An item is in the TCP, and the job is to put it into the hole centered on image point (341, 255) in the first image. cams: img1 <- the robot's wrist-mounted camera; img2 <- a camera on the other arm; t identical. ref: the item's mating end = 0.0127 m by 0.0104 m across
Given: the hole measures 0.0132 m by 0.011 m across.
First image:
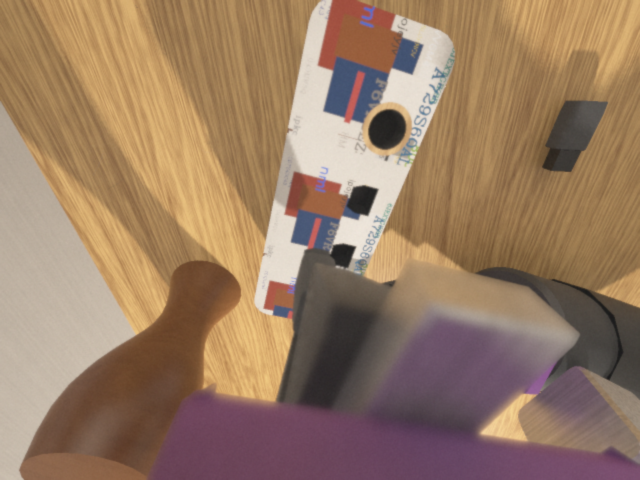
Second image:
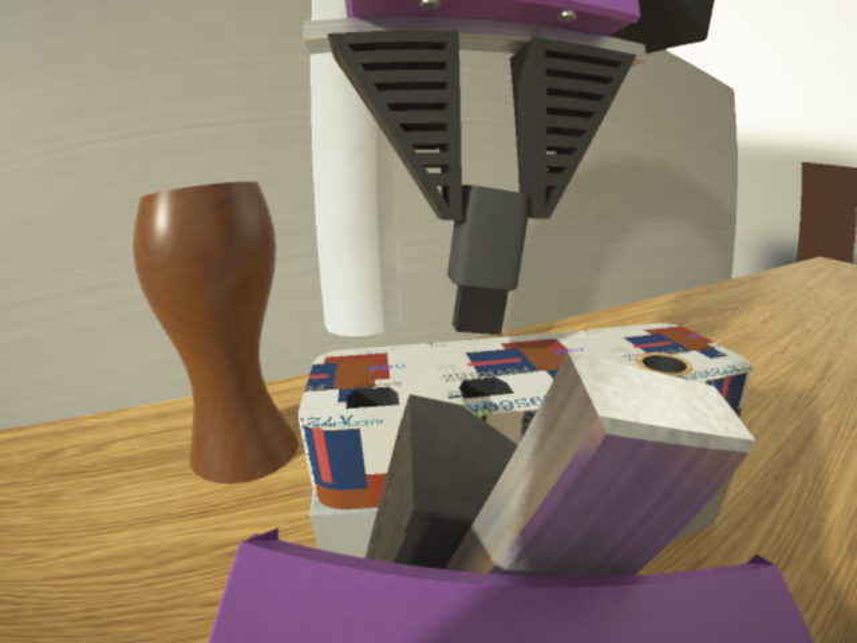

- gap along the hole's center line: 12 mm

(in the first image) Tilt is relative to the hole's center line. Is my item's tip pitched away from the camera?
Yes.

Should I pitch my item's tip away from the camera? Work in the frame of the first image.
No.
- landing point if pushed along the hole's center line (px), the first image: [314, 247]

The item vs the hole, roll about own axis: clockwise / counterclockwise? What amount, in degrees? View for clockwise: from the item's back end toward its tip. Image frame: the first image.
0 deg

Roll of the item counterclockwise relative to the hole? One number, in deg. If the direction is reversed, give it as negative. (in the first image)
0
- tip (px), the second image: [474, 328]
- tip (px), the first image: [313, 261]
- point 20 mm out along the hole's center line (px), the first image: [345, 280]
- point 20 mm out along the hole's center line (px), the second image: [484, 313]

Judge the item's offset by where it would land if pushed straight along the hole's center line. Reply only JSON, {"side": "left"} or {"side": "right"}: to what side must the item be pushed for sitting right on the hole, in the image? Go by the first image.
{"side": "right"}
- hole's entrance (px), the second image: [484, 387]
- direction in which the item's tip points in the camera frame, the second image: [-0.12, 0.95, 0.28]
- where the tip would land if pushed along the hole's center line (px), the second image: [474, 366]
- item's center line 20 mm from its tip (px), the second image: [485, 257]

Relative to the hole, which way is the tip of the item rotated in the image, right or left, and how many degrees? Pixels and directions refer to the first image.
Left, 3 degrees

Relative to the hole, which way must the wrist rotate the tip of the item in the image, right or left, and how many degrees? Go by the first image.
Right, 3 degrees
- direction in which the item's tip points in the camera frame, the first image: [-0.05, -0.34, 0.94]

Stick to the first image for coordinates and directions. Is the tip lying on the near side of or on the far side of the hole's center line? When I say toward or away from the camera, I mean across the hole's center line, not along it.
near side

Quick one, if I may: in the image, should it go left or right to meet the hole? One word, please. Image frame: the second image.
right

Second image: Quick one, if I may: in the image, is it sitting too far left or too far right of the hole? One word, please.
left

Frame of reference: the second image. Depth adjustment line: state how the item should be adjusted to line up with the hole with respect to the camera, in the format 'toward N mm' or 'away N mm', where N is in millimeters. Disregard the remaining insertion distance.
toward 14 mm

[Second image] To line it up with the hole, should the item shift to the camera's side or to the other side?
the camera's side
